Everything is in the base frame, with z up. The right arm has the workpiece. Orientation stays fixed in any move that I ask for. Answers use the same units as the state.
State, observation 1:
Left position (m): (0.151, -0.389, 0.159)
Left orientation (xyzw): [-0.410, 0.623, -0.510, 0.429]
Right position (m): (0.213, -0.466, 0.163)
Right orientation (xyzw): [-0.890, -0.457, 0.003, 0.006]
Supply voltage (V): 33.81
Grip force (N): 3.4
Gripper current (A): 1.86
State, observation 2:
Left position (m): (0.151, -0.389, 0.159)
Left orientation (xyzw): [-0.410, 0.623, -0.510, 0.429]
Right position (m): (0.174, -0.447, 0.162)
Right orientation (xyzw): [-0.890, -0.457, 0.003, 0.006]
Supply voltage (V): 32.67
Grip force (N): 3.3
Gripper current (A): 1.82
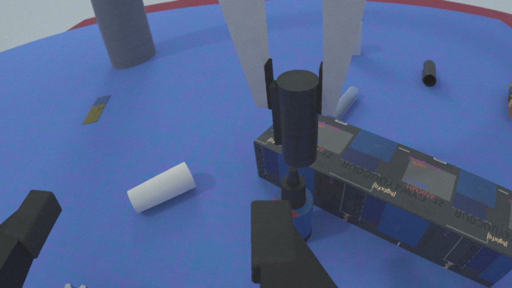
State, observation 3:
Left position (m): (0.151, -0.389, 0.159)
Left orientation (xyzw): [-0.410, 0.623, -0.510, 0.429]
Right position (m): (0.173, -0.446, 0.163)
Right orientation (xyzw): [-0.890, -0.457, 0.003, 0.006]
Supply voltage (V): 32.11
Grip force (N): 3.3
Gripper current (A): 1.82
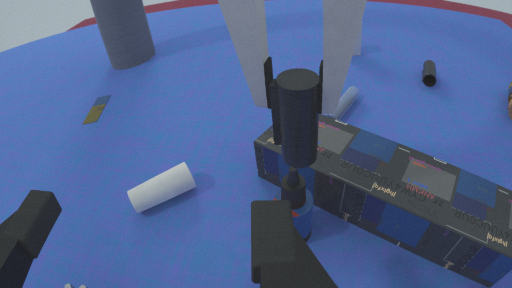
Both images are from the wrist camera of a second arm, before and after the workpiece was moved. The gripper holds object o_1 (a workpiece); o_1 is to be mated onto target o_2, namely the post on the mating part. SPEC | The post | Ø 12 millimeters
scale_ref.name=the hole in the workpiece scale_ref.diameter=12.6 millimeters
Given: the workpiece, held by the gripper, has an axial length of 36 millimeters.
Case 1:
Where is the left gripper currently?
(0.151, -0.389, 0.159)
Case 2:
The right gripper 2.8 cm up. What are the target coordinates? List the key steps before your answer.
Now at (0.173, -0.446, 0.163)
Move by (0.000, 0.000, 0.028)
x: 0.173 + 0.000 = 0.173
y: -0.446 + 0.000 = -0.446
z: 0.163 + 0.028 = 0.191
Answer: (0.173, -0.446, 0.191)
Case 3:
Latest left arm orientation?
[-0.410, 0.623, -0.510, 0.429]
